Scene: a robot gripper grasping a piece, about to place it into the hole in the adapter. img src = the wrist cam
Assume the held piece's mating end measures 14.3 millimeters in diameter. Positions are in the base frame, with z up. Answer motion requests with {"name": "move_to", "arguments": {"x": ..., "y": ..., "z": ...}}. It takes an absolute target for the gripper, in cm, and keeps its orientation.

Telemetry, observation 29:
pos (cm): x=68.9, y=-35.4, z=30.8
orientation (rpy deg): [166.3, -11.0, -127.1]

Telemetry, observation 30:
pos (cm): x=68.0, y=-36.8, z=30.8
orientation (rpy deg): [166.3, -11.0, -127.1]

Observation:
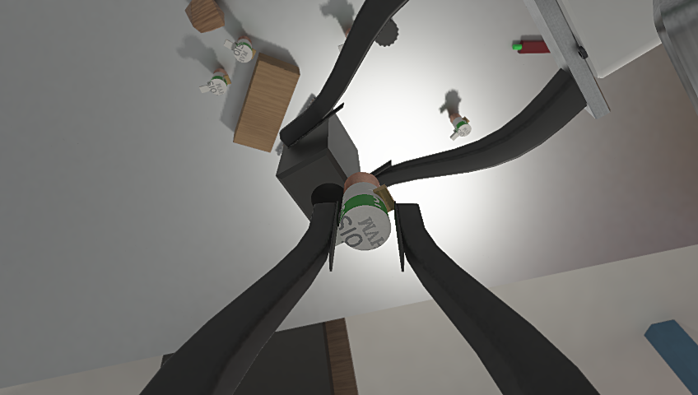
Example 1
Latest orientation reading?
[166.3, -11.0, -127.1]
